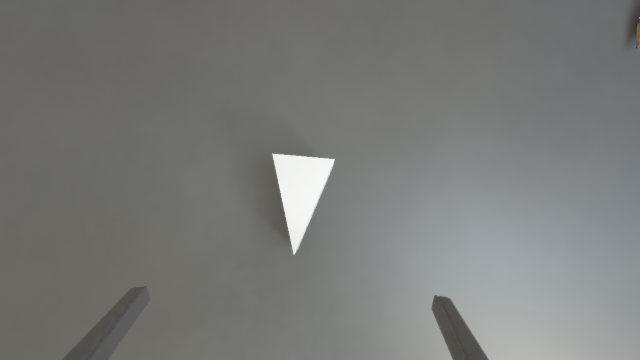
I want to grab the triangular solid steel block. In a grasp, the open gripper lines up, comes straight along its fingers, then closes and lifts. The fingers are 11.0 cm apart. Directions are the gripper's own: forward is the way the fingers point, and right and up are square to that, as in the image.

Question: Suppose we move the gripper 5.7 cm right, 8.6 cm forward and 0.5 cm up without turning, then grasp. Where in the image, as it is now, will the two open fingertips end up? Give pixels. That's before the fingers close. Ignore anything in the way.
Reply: (307, 191) and (476, 196)

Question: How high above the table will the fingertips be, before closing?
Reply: 1.9 cm

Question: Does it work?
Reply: No.
